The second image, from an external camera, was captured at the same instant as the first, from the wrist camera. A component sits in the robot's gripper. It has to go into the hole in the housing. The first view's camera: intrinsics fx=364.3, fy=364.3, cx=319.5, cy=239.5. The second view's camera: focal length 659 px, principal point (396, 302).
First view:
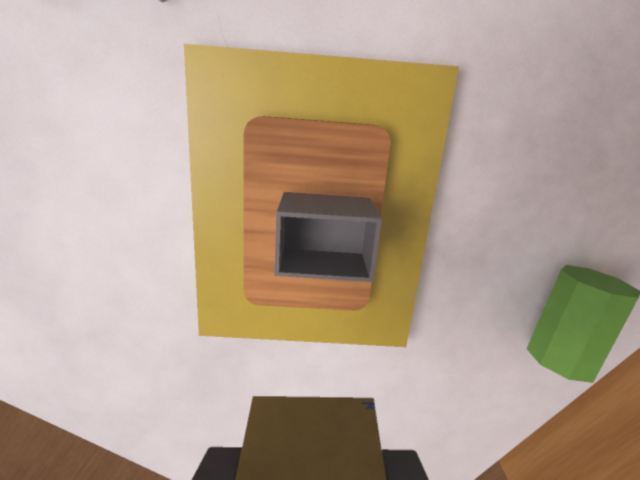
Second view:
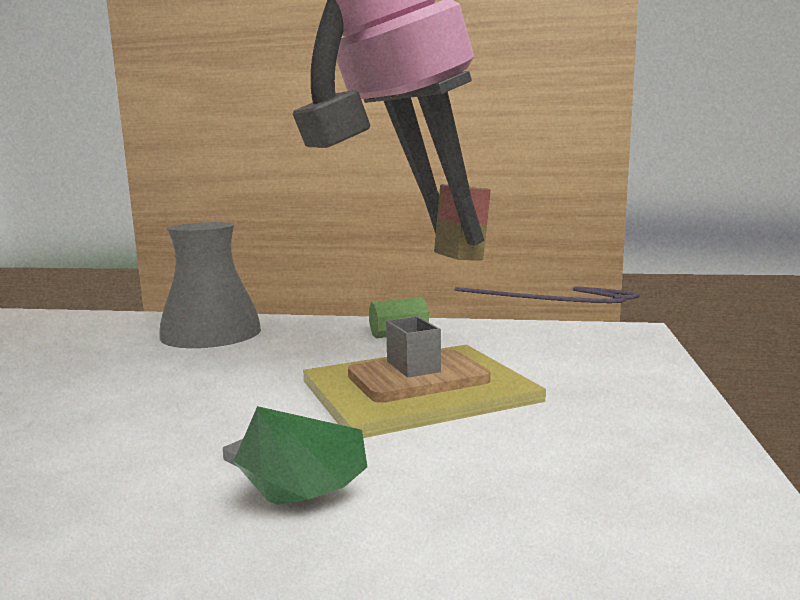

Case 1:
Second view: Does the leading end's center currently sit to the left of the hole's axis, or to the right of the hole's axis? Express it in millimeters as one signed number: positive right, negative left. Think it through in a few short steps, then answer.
Leading end at (458, 256), hole at (412, 324)
Gap along the axis ≈ 43.9 mm
Pushed straight in, it lands at (458, 319)
Its miss has a component of 45.7 px right
Scale that way ≈ 1.46 px/mm
Offset = 45.7 / 1.46 = 31.3 mm
Answer: 31.3

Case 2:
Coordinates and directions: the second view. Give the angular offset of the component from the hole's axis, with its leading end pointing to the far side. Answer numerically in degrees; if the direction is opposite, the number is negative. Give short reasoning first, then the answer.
If it were straight, the component would be seen about 80° from end-on
It's seen about 83° from end-on
Its back end leans 83 - 80 = 3° to the far side, so its leading end points to the near side
Answer: -3

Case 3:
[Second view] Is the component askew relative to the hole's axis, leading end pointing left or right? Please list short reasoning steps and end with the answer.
Leading end at (458, 256)
20 mm back along its center line: (460, 227)
If it were straight, that would be at (457, 227)
The difference has a component of 3.1 px right
At about 1.5 px/mm, that's 3.1 / 1.5 = 2.1 mm
Its back end leans asin(2.1 / 20) = 6° that way, so its leading end points left
Answer: left

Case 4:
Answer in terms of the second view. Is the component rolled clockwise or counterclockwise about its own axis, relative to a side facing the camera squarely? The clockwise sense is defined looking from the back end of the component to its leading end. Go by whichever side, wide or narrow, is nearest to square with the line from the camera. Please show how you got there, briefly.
Across its leading end, its midline runs from (446, 256) to (469, 256)
Square to the camera, that would run from (444, 255) to (471, 257)
So it's rolled about 32° counterclockwise
Answer: counterclockwise

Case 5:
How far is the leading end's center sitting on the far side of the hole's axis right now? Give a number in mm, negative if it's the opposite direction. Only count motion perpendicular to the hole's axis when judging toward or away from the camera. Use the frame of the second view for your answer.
12.5

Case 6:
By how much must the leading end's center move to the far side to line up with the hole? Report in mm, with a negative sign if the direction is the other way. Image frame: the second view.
-12.5

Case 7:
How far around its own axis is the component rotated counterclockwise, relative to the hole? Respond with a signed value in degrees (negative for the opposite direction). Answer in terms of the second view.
3

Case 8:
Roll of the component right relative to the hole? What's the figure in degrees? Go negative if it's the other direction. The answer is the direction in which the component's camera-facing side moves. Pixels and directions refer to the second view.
3
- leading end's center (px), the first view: (313, 419)
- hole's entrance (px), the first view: (326, 248)
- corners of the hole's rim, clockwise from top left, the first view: (280, 216), (376, 222), (369, 278), (278, 272)
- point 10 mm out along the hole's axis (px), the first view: (327, 259)
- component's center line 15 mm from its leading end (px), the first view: (311, 475)
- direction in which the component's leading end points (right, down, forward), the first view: [0.01, -0.45, 0.89]
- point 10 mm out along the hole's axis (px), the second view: (412, 310)
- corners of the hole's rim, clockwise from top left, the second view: (388, 320), (416, 317), (437, 328), (407, 332)
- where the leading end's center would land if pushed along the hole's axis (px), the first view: (314, 327)

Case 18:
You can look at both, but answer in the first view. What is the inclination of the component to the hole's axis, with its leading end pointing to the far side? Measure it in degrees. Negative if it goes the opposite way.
-6
